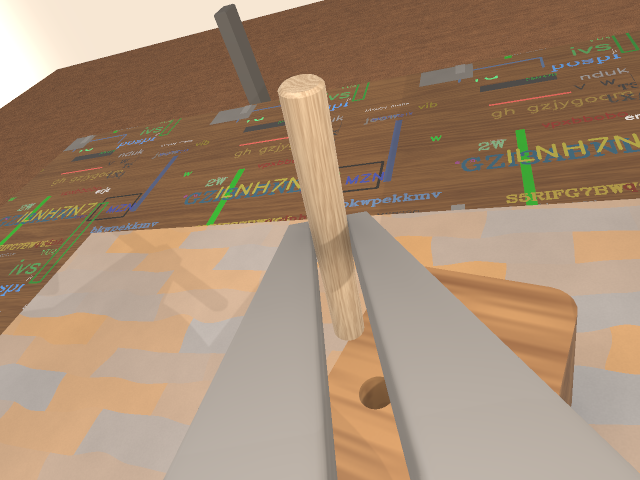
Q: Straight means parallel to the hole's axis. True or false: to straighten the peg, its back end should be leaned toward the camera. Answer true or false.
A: false
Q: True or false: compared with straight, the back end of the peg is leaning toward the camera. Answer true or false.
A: true
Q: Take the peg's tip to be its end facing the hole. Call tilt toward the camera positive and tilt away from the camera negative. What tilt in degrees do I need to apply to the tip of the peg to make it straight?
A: +5°
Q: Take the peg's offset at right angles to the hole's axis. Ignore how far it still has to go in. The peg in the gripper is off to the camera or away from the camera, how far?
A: Away from the camera, 20.4 mm.
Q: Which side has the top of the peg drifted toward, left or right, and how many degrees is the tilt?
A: Right, 6°
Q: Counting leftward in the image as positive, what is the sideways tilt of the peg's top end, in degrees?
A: -6°
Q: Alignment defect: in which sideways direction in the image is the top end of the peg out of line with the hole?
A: Right
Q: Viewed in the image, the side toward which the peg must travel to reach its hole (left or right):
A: Right
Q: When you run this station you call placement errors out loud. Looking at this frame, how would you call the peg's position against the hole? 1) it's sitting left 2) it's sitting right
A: 1
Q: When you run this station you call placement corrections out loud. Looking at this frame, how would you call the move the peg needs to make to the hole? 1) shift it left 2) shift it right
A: 2
